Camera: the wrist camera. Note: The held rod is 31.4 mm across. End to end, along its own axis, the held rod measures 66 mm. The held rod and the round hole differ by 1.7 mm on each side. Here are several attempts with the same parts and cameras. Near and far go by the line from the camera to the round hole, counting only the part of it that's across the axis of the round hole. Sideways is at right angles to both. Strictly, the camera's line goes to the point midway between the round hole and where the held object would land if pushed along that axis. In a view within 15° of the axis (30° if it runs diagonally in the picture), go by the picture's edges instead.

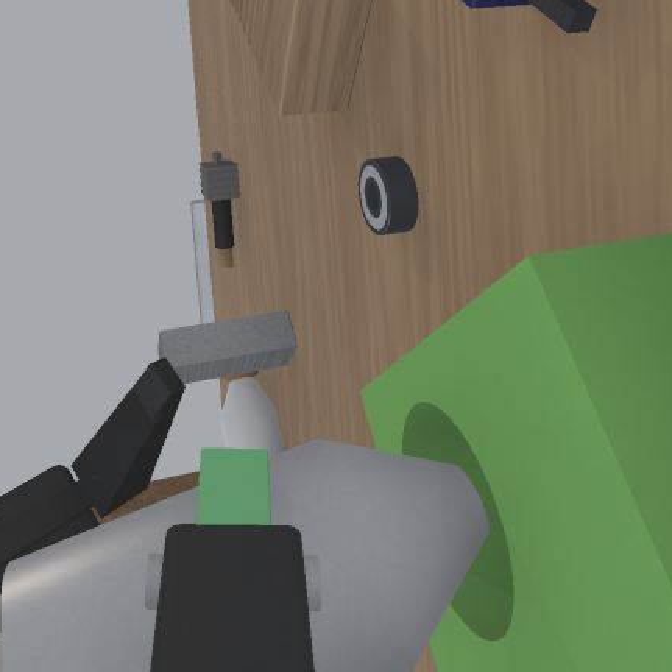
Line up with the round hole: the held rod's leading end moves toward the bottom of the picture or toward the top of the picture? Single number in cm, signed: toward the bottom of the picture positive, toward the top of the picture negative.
0.14
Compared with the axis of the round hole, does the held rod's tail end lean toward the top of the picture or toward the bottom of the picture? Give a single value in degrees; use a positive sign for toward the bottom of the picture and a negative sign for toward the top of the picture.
9
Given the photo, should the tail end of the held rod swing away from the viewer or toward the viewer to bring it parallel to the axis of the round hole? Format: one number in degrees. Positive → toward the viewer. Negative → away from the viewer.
6
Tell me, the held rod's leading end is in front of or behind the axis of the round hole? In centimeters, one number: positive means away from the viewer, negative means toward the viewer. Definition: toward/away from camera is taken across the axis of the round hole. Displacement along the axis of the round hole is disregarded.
-1.12
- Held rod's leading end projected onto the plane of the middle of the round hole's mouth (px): (475, 497)
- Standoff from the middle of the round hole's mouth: 0.11 cm

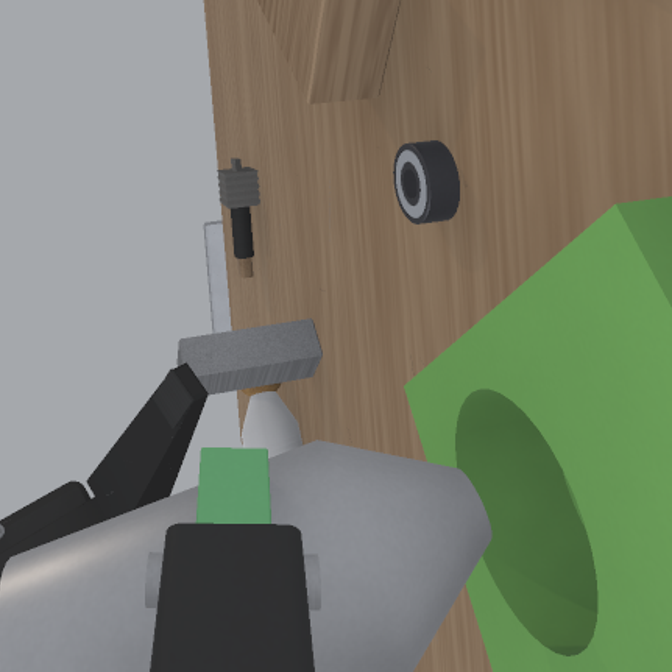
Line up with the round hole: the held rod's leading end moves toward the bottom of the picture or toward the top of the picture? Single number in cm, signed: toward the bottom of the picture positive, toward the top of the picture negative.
0.23
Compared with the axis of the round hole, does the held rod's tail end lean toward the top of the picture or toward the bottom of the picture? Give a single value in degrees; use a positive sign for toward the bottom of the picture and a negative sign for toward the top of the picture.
8
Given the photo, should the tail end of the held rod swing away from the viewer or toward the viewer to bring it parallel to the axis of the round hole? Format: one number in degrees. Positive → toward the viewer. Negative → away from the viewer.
8
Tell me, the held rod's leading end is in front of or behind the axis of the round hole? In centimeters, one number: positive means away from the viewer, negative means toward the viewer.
0.15
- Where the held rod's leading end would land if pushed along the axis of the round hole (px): (505, 496)
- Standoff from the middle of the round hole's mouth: 0.55 cm

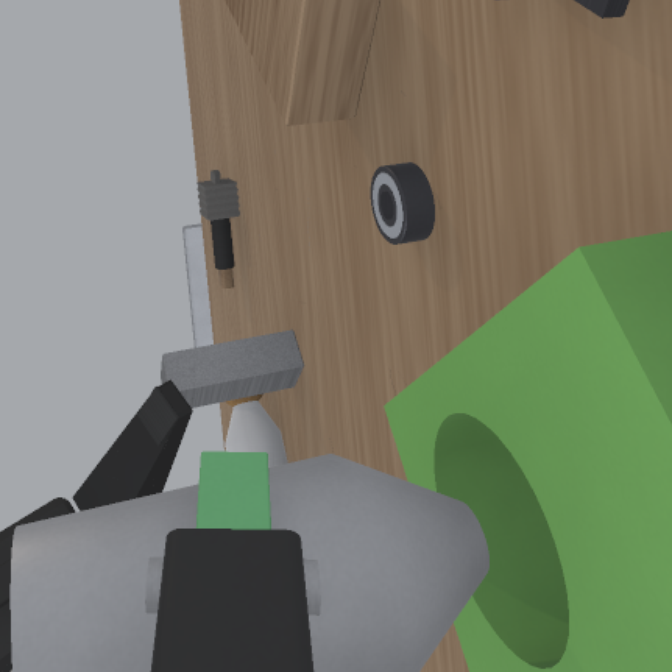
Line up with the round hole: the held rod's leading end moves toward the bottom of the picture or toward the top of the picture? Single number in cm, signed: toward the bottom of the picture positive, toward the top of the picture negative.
0.00
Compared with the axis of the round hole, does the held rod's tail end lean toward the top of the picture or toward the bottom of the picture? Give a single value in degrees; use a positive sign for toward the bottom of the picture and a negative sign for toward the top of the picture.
0
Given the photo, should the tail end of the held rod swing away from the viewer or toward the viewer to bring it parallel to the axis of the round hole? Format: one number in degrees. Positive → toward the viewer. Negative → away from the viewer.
0
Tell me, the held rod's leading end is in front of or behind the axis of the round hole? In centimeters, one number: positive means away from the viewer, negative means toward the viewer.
0.00
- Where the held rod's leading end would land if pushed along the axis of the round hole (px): (491, 531)
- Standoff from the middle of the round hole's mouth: 0.37 cm

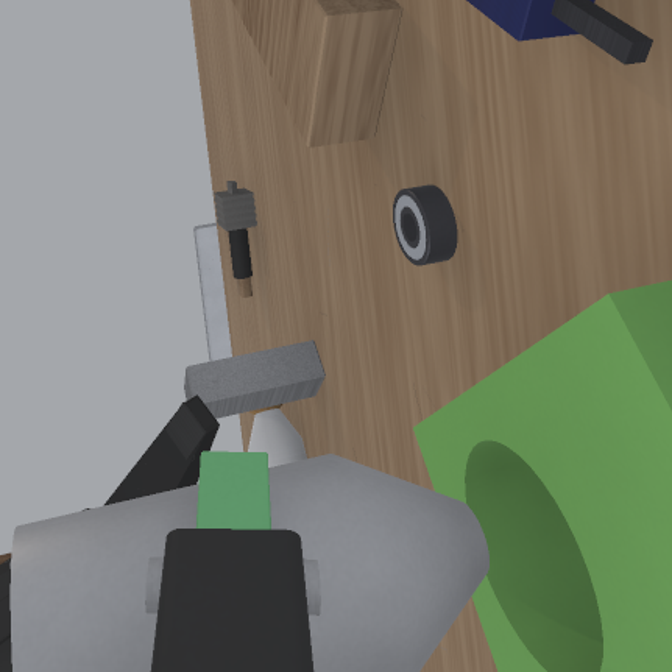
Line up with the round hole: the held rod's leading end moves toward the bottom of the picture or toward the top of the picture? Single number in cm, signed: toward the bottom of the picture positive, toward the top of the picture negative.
0.43
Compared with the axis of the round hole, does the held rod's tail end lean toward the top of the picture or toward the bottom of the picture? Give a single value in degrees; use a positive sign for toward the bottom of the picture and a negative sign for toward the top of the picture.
-1
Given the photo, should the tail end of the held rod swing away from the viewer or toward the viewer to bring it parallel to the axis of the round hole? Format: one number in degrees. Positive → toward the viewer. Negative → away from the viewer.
-1
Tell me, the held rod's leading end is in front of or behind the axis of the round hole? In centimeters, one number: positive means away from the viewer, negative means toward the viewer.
-0.66
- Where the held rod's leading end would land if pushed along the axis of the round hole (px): (529, 520)
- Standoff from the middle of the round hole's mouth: 1.05 cm
